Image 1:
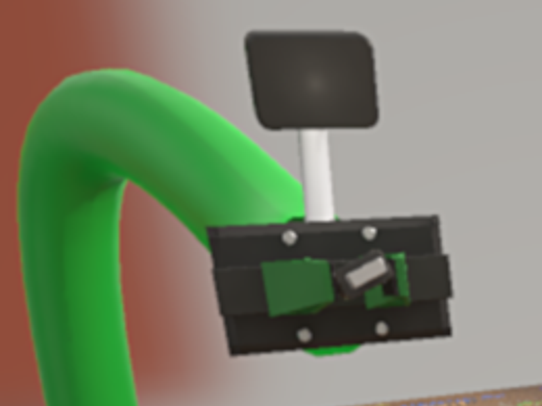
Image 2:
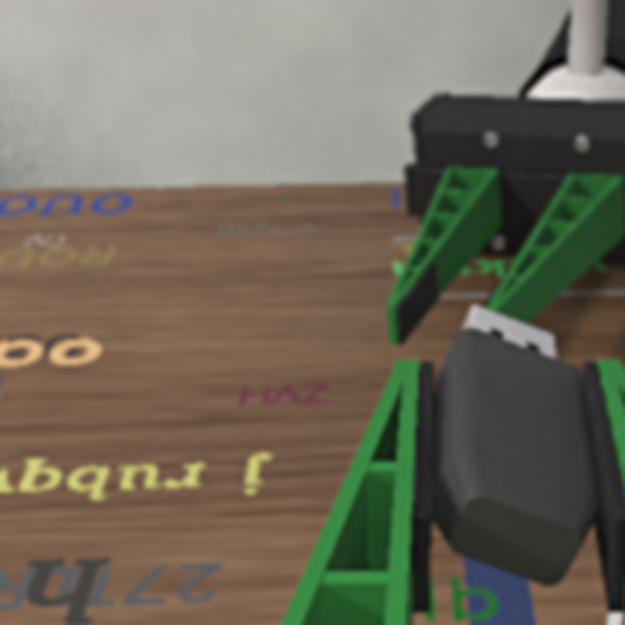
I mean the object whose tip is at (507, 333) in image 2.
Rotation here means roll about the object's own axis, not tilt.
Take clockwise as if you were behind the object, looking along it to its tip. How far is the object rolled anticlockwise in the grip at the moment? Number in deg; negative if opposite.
-22

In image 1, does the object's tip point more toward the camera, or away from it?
toward
